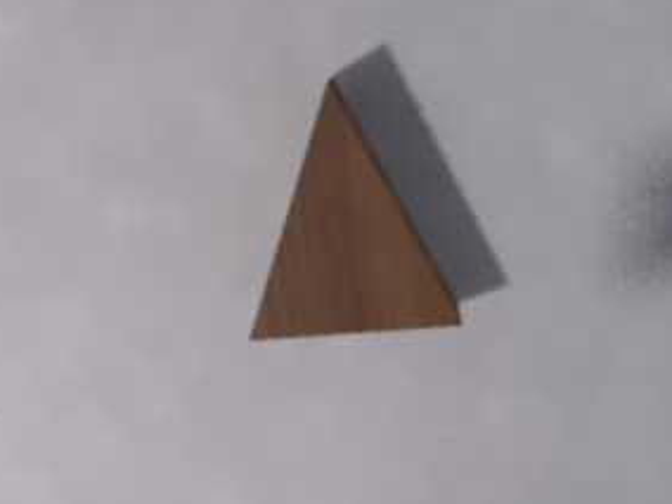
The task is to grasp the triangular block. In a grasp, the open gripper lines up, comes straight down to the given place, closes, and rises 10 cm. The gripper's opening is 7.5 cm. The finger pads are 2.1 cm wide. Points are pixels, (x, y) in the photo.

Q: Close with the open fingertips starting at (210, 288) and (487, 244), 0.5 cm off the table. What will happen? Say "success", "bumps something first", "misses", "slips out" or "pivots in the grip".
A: success
